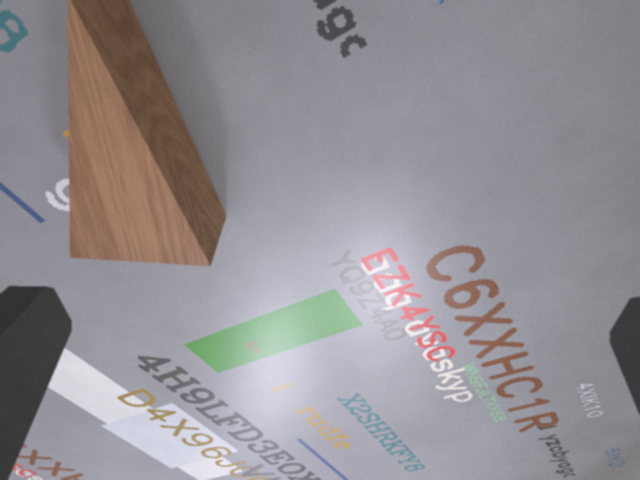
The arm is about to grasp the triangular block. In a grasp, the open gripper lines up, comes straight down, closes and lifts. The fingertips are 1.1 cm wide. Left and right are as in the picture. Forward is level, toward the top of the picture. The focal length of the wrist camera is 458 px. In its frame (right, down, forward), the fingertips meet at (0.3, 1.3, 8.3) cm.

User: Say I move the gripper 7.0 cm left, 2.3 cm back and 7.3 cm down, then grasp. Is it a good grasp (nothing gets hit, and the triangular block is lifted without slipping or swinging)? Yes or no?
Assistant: Yes

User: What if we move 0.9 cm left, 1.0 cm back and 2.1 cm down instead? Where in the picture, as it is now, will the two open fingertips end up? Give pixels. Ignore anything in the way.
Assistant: (83, 268) and (518, 275)
